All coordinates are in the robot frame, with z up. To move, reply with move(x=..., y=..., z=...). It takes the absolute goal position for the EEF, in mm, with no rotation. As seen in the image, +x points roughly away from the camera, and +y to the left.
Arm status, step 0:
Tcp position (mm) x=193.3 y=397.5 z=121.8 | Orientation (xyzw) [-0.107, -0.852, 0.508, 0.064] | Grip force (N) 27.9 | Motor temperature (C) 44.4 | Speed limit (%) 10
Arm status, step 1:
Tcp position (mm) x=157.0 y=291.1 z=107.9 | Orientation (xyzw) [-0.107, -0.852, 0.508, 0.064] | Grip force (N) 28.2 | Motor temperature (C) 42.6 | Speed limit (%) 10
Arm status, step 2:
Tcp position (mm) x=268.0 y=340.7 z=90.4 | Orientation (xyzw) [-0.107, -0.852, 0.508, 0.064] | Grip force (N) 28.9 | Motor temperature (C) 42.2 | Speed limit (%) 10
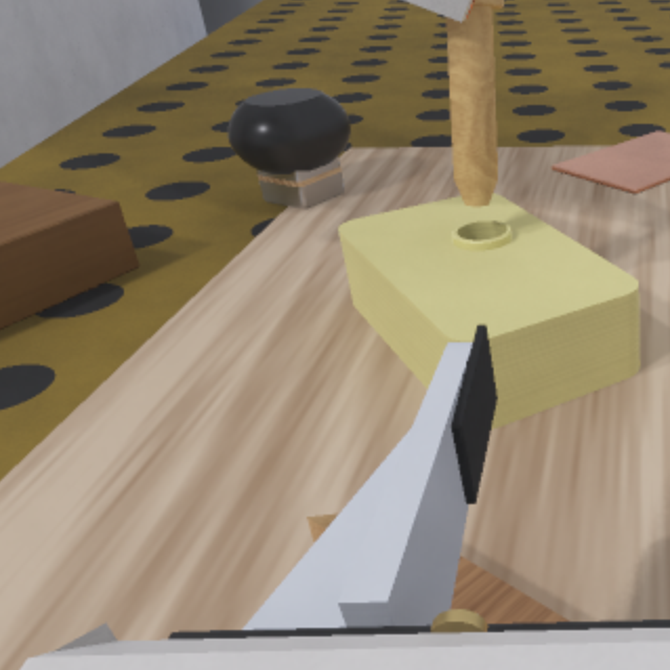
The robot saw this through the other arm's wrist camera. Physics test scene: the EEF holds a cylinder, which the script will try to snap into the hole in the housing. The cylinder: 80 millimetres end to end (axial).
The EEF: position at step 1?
x=157.0 y=291.1 z=107.9
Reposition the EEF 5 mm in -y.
move(x=268.0, y=335.7, z=90.4)
